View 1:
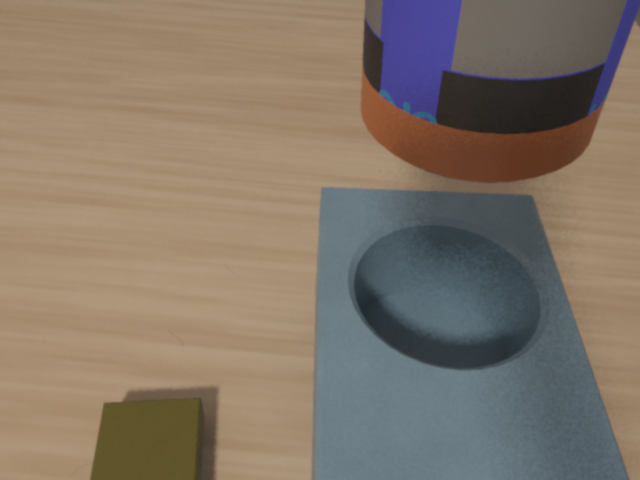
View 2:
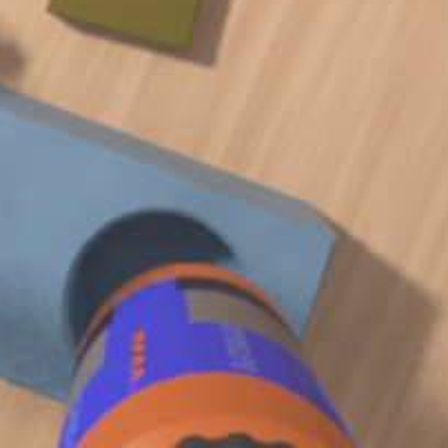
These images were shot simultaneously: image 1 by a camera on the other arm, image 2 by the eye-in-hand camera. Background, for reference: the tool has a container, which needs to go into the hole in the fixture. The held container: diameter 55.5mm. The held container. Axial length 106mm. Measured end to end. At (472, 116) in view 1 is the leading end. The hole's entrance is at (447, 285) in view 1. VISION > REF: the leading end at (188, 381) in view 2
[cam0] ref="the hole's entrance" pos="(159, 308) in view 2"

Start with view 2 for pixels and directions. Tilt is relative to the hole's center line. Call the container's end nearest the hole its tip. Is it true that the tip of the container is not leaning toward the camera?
Yes
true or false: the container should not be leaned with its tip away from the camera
true
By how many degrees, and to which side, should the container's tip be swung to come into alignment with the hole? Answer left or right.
2 degrees, right
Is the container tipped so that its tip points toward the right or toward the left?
Its tip points toward the left.
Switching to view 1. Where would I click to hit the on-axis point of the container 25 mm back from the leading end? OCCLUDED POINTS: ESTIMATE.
(491, 18)
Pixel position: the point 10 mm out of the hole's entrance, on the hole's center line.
(453, 262)
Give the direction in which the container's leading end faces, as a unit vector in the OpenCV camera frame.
[0.01, 0.71, 0.71]
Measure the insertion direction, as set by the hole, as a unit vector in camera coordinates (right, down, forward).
[-0.04, 0.70, 0.72]
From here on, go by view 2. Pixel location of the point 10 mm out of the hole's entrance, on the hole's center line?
(159, 320)
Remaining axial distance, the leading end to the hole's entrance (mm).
55.3 mm
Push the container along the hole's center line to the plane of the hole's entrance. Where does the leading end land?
(184, 306)
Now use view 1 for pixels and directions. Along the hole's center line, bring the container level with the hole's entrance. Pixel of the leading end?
(434, 267)
